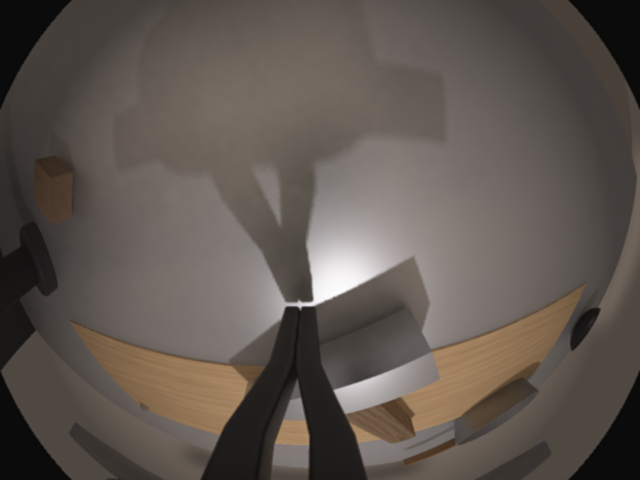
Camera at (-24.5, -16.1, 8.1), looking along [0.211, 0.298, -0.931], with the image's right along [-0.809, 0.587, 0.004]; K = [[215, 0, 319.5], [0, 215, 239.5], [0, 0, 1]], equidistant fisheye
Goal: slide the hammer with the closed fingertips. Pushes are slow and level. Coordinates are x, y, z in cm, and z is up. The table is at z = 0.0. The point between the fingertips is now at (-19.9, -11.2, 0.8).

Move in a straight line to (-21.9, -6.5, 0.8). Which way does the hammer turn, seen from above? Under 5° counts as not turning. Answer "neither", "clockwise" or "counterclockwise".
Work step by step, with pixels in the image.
The push goes from (301, 317) to (384, 350).
In the image, it goes mostly right.
The center of mass is at (344, 383). Projected to the push's height, it's at (343, 373).
The push's line passes above the center of mass.
Pushing right, above the center of mass, turns it clockwise.
Answer: clockwise
